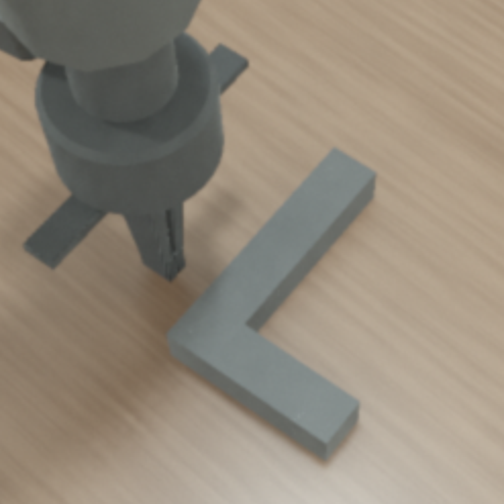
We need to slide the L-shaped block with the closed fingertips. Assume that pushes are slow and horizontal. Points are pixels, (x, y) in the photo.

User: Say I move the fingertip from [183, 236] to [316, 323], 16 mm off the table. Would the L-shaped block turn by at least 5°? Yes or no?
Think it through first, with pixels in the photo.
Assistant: In the photo, it goes mostly right.
The center of mass is at [278, 304]. Projected to the push's height, it's at [277, 299].
The push's line passes through the center of mass.
Pushing right, through the center of mass, slides it with almost no turn.
Answer: No
